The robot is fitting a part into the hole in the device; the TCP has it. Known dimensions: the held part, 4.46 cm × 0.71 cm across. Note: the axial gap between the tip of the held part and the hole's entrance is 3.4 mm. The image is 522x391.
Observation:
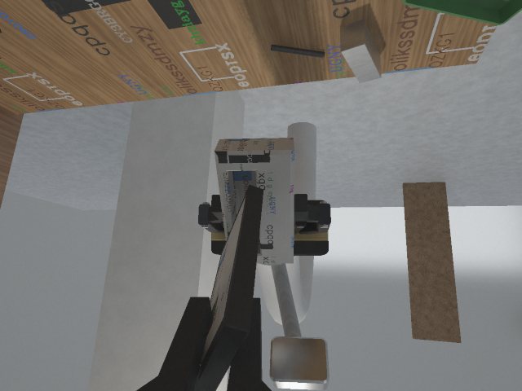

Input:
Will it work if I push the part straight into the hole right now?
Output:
No. Twist the part 23° counterclockwise, as seen from its rear end. Then guide it straight in.

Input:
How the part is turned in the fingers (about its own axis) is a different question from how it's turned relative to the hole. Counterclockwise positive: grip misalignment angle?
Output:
-23°

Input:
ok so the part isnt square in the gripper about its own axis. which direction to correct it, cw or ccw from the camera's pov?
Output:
ccw
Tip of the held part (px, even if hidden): (241,222)
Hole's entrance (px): (245,216)
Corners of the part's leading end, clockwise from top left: (249,185), (262,189), (233,255), (222,251)
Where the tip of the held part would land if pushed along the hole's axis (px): (242,218)
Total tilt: 0°
